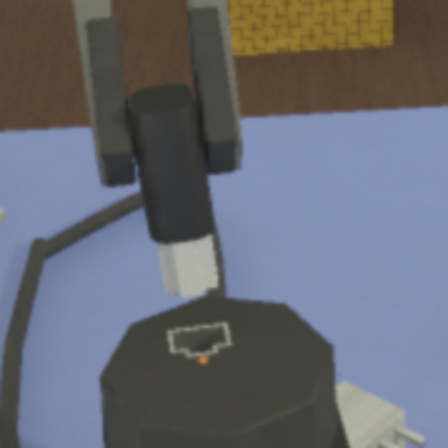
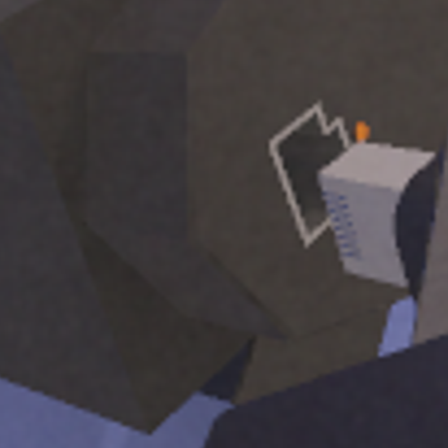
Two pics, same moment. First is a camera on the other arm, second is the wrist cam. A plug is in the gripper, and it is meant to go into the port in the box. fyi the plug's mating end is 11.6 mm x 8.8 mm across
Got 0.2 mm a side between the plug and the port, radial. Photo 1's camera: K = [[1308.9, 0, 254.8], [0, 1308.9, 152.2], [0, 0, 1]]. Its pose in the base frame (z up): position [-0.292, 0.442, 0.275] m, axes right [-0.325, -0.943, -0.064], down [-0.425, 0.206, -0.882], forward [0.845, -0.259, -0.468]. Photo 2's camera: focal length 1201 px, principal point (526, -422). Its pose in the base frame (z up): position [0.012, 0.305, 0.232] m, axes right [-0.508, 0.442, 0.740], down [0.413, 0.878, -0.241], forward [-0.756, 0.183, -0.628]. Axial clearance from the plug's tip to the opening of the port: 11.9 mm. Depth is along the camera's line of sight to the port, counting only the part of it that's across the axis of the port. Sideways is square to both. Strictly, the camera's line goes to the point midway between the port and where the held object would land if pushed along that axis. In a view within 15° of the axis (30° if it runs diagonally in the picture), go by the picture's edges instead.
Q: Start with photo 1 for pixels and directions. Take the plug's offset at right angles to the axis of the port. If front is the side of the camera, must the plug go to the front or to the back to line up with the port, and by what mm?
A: To the front, 4 mm.
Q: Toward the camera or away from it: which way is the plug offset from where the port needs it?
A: Away
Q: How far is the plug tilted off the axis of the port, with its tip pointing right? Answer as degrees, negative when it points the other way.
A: 3.3
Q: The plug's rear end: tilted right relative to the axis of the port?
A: No
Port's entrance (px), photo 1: (199, 337)
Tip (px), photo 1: (192, 283)
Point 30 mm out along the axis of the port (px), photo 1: (187, 223)
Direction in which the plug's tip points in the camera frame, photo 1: [0.12, 0.87, 0.47]
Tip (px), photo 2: (351, 205)
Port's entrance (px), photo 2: (312, 173)
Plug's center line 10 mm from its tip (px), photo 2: (411, 217)
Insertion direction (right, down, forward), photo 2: [-0.74, 0.24, 0.63]
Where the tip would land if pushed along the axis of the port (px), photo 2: (287, 196)
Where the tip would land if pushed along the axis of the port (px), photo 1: (196, 327)
